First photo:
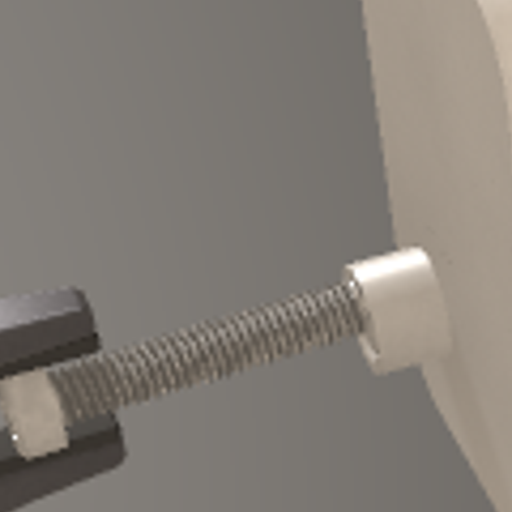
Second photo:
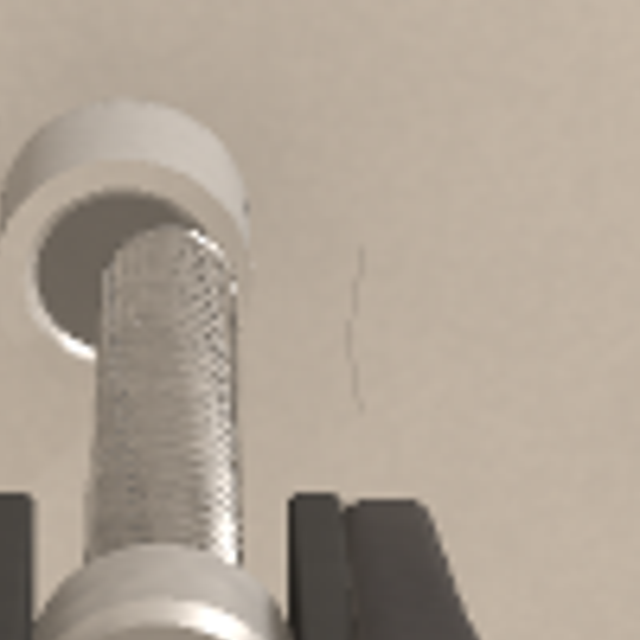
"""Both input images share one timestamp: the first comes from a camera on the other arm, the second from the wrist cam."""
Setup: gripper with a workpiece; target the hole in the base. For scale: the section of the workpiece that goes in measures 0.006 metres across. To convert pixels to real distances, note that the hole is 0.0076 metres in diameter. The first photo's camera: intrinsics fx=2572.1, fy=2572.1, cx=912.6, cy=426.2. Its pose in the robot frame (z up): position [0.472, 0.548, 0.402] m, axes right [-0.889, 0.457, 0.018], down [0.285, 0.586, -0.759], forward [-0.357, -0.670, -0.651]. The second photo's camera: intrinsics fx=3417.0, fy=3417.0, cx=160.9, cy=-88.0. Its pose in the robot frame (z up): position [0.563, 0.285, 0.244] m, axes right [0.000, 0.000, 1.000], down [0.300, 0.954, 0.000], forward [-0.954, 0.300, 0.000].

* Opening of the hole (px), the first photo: [362, 320]
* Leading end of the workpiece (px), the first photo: [357, 305]
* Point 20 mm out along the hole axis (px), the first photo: [162, 376]
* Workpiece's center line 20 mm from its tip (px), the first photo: [158, 366]
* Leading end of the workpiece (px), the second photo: [169, 286]
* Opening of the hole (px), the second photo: [122, 280]
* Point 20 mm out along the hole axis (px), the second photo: [116, 493]
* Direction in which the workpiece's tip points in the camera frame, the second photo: [0.01, -0.33, 0.94]
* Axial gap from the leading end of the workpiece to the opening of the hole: 0 mm
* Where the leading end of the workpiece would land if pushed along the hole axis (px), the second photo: [169, 284]
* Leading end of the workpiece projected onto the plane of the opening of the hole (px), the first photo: [360, 305]

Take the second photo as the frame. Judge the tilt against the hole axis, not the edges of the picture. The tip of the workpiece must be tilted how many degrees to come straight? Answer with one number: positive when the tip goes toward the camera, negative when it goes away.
-2°

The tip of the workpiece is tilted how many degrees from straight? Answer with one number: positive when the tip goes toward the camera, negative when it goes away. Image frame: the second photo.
+2°

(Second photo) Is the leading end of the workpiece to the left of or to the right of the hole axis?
Right

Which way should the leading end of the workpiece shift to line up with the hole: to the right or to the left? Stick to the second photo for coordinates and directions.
Left
